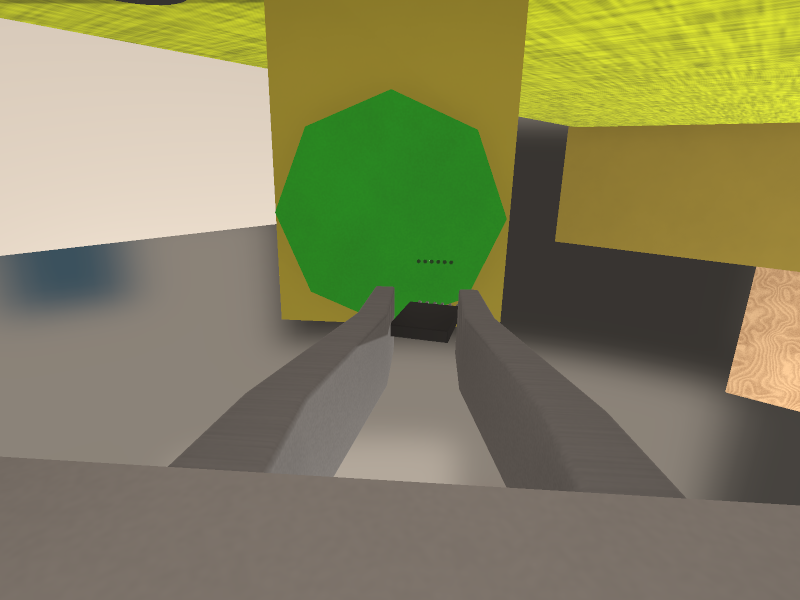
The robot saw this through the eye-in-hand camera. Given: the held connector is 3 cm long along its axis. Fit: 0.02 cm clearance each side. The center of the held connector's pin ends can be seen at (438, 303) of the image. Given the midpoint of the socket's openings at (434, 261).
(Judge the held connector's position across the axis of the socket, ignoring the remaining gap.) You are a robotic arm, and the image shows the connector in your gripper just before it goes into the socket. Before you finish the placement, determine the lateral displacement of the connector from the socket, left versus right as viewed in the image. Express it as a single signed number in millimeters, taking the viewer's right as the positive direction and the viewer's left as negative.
+1.2 mm
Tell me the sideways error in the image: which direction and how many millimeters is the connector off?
Right, 1.2 mm
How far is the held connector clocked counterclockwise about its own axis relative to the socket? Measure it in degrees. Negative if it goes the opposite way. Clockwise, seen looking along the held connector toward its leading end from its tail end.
0
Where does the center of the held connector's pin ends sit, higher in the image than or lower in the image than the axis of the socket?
Lower
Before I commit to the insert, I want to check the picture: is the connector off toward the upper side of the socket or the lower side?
It's off toward the lower side in the picture.
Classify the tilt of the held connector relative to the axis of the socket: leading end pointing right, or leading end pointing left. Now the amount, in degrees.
12° right
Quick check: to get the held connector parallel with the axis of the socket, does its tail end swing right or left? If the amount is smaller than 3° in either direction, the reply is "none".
Right
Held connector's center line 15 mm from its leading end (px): (429, 317)
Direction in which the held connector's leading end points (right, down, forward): [0.26, -0.27, 0.93]
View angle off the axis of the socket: 12°
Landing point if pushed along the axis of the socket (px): (437, 279)
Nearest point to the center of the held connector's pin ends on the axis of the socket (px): (435, 282)
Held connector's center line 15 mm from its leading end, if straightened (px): (439, 318)
